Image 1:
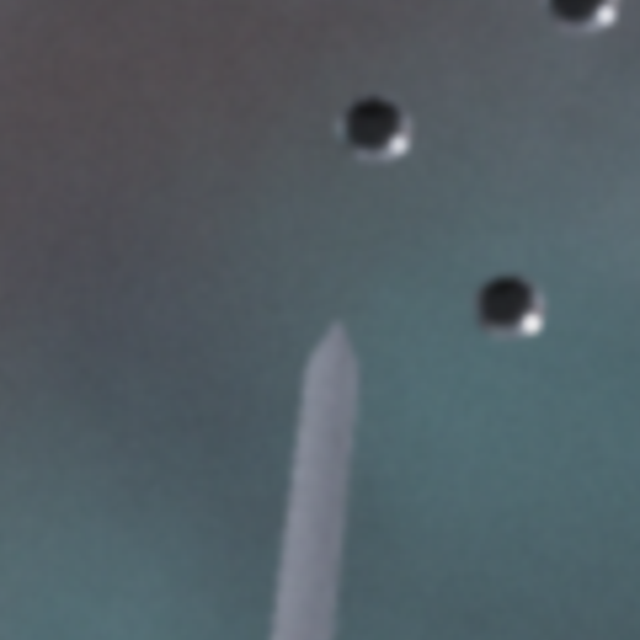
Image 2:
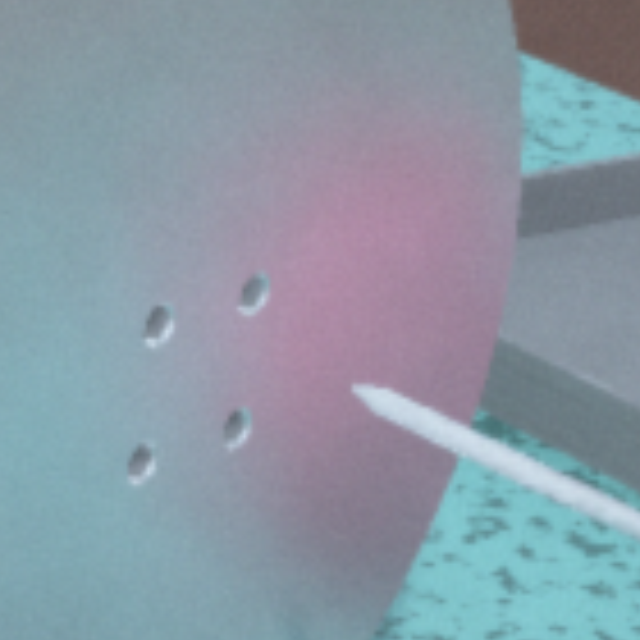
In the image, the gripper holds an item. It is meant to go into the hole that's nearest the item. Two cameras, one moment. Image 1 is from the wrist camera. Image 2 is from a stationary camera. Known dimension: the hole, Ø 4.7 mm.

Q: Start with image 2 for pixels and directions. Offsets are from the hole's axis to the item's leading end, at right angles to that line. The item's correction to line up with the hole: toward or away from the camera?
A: Away
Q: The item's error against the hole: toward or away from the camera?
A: Toward
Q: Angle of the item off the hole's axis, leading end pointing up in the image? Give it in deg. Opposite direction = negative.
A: 3
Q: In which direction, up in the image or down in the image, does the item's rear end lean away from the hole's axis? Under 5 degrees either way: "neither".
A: neither
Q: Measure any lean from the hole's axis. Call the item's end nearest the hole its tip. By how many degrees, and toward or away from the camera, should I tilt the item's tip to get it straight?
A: 6 degrees, toward the camera.
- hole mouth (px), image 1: [373, 127]
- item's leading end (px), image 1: [338, 326]
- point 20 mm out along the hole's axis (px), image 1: [387, 254]
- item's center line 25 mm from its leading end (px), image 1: [309, 576]
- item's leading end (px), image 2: [352, 387]
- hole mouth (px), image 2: [159, 324]
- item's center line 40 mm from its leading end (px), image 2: [594, 504]
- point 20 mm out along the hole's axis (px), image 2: [285, 375]
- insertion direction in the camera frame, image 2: [-0.85, -0.32, 0.41]
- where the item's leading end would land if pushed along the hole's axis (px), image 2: [149, 304]
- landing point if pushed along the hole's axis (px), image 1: [323, 113]
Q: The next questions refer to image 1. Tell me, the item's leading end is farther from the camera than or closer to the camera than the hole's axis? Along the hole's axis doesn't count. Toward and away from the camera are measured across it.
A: closer
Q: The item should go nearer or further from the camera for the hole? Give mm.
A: Further, 1.6 mm.
